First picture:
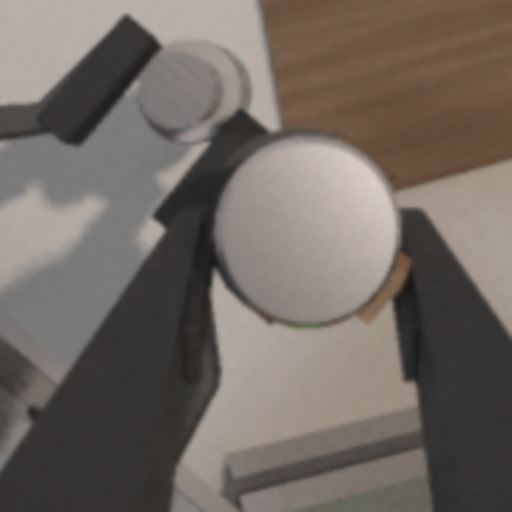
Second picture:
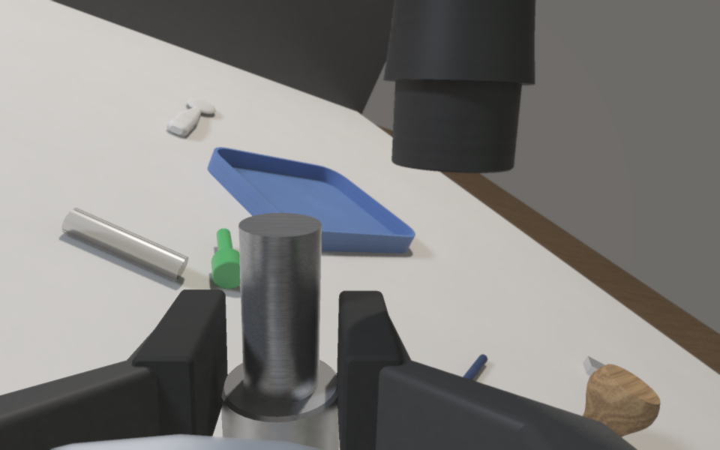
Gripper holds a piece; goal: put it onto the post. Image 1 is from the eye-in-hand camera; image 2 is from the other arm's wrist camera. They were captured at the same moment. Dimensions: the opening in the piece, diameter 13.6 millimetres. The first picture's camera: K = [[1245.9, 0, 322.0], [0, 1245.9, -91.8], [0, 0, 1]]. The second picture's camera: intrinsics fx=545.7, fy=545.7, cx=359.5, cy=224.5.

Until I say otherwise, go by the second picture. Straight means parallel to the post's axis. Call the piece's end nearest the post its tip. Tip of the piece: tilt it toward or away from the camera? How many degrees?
Away, 4°
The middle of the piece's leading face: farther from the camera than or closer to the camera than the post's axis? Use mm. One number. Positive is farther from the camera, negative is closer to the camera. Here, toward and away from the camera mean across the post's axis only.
-0.6
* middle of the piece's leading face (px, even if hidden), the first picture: (282,205)
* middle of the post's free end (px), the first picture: (175,90)
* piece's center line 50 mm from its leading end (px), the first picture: (295,217)
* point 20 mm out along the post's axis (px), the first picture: (163,89)
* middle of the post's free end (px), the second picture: (280,224)
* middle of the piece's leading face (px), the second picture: (451,165)
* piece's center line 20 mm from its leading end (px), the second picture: (461,27)
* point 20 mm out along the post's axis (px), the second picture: (279,96)
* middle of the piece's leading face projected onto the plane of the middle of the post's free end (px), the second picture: (445,231)
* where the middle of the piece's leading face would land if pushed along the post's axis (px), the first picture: (283,200)
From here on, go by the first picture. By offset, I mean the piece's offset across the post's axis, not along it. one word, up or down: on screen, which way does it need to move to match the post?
up
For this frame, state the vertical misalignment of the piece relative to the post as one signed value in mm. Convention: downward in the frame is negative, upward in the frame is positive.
-18.7 mm
